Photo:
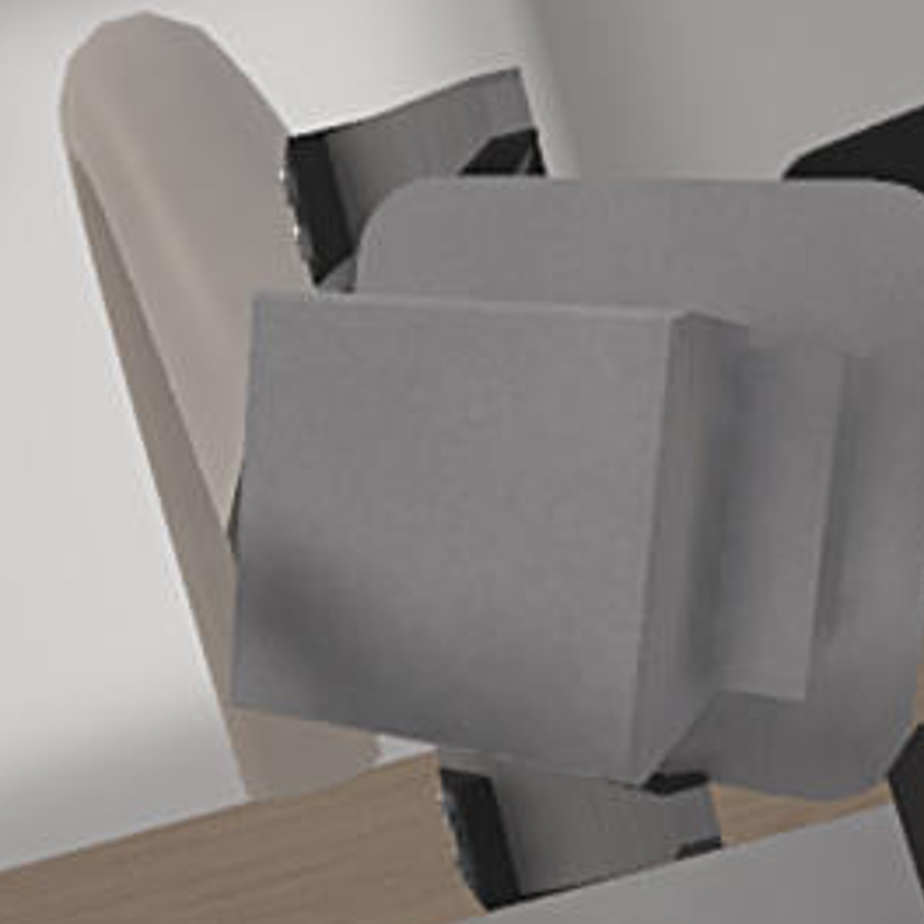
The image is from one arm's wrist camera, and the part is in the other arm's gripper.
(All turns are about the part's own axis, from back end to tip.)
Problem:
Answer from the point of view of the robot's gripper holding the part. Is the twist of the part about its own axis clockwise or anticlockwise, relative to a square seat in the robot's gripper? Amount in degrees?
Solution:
Anticlockwise, 20.3°
